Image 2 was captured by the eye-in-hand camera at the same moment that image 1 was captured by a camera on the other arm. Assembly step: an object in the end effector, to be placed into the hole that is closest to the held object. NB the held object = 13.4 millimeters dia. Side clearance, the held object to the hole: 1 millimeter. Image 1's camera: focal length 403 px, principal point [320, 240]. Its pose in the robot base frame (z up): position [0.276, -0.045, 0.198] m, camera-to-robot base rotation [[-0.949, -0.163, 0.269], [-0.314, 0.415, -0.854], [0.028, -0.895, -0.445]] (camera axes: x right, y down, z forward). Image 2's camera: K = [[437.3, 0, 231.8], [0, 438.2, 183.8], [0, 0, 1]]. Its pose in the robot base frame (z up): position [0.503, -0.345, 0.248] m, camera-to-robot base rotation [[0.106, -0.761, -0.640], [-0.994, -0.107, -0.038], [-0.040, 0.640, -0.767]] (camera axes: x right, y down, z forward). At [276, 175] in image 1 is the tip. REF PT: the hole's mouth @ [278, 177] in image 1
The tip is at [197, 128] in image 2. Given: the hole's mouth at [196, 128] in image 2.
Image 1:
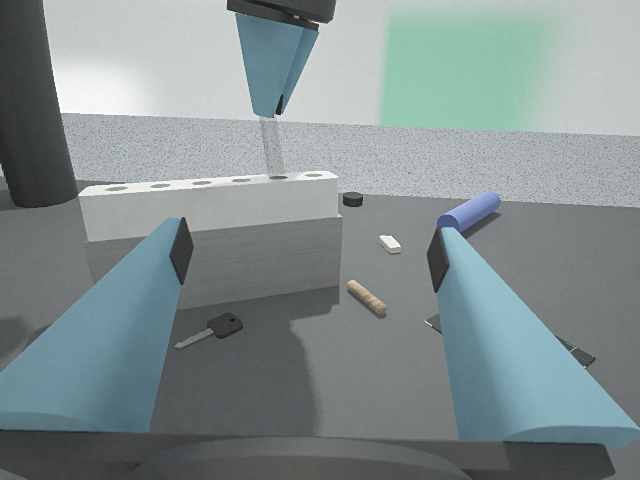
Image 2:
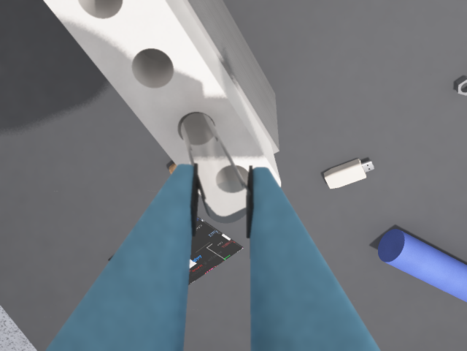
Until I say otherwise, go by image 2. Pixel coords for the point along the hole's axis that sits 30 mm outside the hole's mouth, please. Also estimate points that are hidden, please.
[196, 170]
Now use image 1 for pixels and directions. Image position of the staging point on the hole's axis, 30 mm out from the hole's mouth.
[276, 139]
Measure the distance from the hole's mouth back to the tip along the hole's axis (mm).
1.5
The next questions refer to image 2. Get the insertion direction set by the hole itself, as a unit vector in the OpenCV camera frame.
[-0.07, -0.59, 0.80]
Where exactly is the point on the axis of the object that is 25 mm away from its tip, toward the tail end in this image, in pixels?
[206, 151]
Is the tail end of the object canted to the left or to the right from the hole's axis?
right
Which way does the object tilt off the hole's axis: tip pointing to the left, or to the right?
left
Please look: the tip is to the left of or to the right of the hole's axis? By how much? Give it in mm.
0.2 mm right
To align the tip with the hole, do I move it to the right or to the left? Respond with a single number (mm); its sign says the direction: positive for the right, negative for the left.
-0.2
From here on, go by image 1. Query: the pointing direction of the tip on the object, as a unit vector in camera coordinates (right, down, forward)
[0.14, 0.98, 0.17]
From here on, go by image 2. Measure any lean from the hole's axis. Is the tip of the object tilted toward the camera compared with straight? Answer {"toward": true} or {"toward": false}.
{"toward": false}
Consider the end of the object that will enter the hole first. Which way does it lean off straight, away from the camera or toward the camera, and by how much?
Away from the camera, 10°
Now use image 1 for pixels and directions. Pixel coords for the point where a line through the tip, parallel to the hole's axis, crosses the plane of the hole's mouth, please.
[277, 177]
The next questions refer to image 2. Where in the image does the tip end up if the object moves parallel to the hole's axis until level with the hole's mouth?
[197, 126]
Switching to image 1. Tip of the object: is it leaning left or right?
Right.
